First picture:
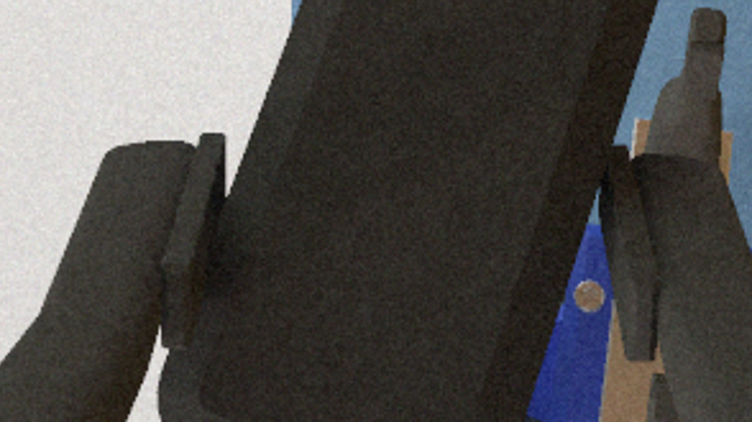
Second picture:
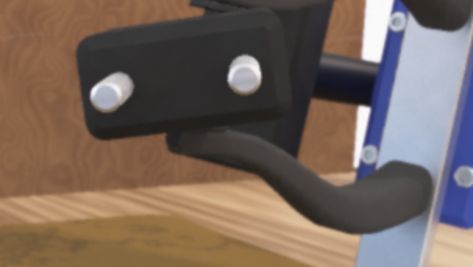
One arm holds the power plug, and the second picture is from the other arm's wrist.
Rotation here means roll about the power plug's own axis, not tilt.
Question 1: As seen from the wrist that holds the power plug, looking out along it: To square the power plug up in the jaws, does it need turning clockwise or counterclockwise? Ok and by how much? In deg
counterclockwise, 18 degrees

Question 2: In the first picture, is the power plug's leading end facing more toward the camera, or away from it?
away
